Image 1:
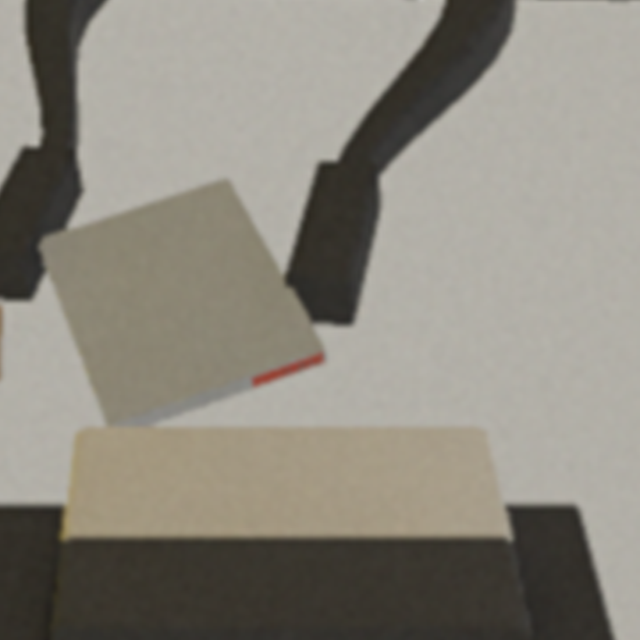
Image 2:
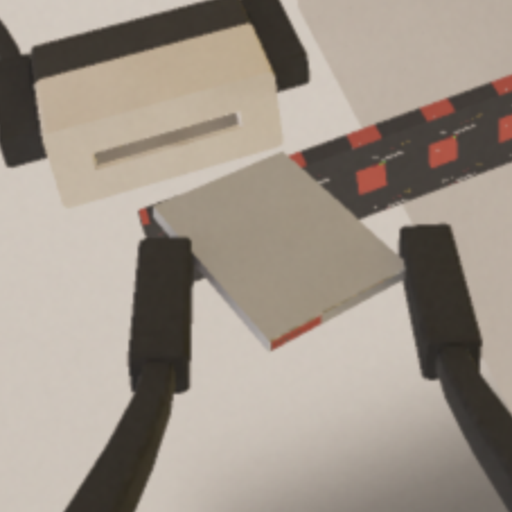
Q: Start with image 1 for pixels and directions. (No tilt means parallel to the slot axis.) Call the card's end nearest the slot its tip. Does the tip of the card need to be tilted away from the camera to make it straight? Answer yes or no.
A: no
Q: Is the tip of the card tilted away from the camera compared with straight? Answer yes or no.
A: yes
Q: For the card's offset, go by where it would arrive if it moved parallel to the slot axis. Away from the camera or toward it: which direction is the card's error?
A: Toward the camera.
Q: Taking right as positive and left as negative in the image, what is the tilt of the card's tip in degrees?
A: 19°
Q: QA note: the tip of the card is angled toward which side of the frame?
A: Right
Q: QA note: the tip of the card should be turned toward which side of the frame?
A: Left
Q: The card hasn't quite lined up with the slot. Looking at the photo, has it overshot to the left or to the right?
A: It has overshot to the left.
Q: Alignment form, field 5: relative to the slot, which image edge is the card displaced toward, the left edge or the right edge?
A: Left edge
